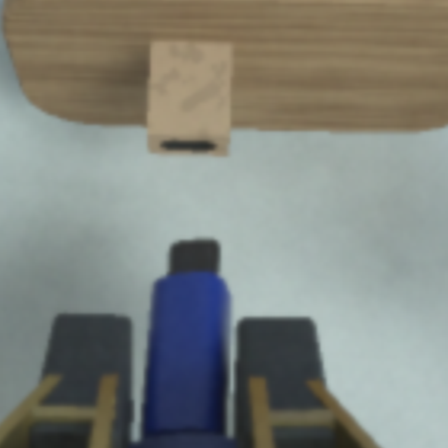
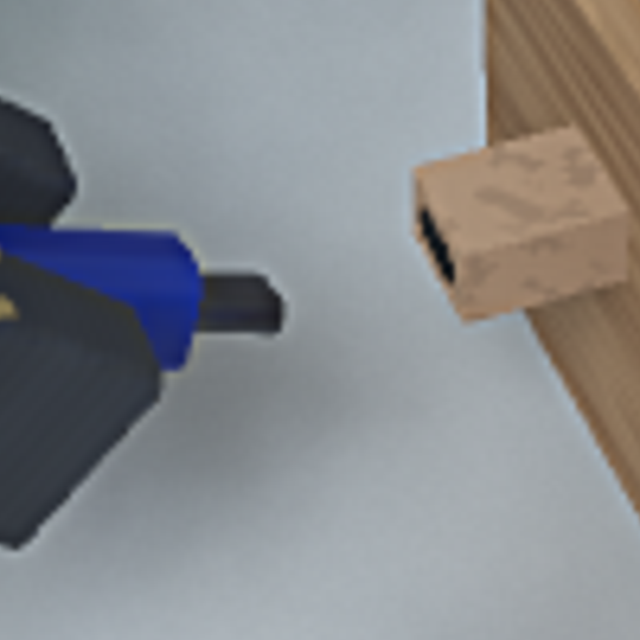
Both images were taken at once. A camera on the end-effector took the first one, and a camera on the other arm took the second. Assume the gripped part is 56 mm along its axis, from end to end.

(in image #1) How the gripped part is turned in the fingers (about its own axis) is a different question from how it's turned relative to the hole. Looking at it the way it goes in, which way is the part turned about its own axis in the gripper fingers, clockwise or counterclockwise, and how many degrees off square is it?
15.0° counterclockwise

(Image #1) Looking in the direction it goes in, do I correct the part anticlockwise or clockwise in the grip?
clockwise

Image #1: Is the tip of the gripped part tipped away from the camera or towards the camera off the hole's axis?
Away

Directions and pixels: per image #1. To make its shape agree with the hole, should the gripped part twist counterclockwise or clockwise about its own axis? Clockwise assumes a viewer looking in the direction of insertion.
Clockwise

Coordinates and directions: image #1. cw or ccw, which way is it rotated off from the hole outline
ccw

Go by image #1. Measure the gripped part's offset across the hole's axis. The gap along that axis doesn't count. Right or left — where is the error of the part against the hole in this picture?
Right
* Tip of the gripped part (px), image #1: [194, 246]
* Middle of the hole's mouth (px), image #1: [188, 145]
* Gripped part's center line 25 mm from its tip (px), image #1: [185, 418]
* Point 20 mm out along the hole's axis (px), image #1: [183, 291]
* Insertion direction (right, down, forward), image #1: [0.04, -0.89, 0.46]
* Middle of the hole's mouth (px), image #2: [437, 245]
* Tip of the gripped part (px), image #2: [268, 303]
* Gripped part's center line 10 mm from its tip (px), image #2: [141, 300]
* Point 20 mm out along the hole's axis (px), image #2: [184, 313]
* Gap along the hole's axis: 14 mm
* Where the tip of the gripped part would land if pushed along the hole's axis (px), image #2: [442, 256]
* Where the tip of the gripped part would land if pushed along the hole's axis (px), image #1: [197, 146]

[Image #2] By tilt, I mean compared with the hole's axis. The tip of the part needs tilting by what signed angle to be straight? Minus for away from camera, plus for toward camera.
+14.0°
